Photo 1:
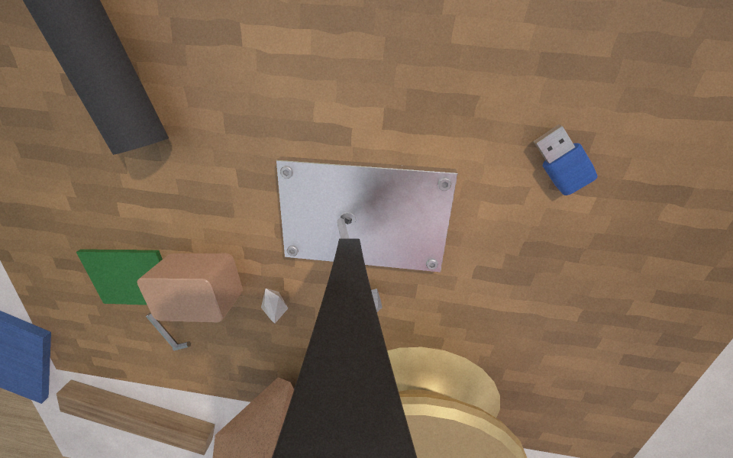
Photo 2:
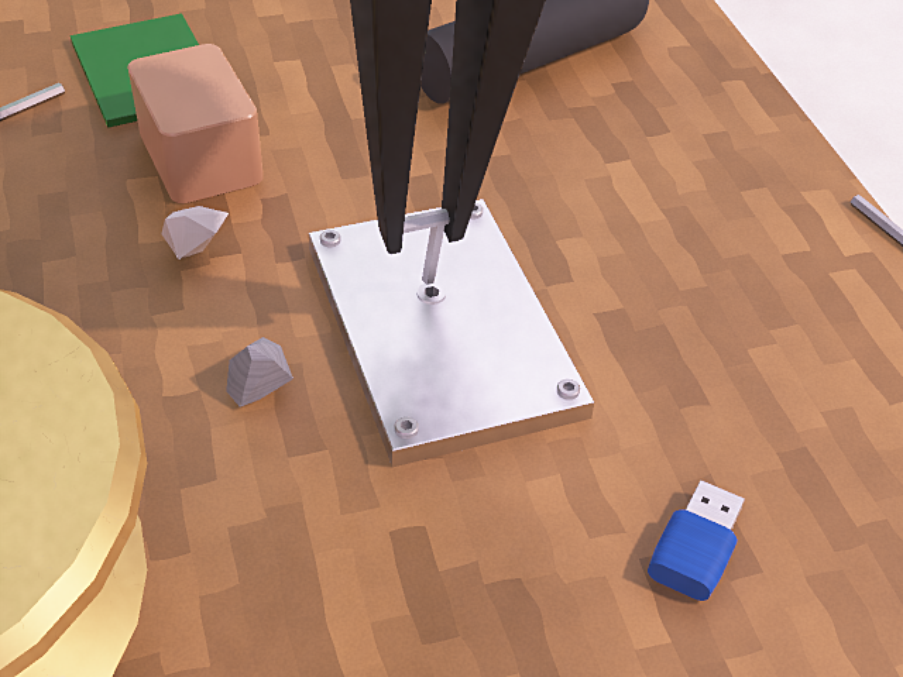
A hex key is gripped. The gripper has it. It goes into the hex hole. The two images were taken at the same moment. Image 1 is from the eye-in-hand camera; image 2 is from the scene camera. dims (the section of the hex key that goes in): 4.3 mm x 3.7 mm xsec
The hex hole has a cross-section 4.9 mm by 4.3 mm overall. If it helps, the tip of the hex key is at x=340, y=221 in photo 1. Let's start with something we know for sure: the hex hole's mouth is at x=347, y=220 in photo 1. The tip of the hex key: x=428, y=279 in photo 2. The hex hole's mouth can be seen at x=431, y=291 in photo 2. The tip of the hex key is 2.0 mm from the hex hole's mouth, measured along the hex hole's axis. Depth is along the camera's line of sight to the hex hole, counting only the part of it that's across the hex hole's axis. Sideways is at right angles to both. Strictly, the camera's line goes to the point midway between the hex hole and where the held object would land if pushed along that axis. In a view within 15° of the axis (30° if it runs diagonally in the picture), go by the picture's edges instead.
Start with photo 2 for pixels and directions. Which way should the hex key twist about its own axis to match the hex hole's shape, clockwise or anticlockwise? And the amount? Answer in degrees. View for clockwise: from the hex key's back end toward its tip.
Hard to tell from this view: probably between 21.0 degrees clockwise and 8.0 degrees anticlockwise. I'd look again from closer, or from another side.

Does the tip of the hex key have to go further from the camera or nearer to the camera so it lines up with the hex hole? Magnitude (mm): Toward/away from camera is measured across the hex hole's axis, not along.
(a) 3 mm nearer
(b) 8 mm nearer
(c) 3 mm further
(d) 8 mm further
a

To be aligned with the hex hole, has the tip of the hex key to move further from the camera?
no

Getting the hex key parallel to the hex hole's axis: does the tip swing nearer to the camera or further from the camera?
nearer

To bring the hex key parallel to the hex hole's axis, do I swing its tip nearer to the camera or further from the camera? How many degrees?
16.8 degrees nearer

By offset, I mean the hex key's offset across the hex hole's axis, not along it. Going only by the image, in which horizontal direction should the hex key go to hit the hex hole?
Rightward

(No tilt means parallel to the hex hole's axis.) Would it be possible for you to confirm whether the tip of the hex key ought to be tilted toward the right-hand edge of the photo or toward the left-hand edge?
It ought to be tilted toward the right-hand edge.

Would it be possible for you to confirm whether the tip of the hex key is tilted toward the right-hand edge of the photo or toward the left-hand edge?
It is tilted toward the left-hand edge.

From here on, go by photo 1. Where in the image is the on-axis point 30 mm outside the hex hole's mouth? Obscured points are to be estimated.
x=336, y=249

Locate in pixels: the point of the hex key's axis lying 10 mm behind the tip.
x=342, y=230

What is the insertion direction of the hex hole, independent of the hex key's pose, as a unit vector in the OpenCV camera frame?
[0.12, -0.46, 0.88]

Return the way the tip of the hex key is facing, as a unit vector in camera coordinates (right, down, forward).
[-0.18, -0.48, 0.86]

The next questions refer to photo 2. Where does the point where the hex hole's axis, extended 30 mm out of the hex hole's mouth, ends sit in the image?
x=434, y=212

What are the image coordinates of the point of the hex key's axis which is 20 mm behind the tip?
x=434, y=243

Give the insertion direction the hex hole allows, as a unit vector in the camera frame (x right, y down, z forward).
[-0.03, 0.69, 0.72]

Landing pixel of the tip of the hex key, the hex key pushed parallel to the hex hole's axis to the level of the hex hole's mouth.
x=428, y=283

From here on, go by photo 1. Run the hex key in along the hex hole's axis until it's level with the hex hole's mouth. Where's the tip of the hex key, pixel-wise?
x=341, y=219
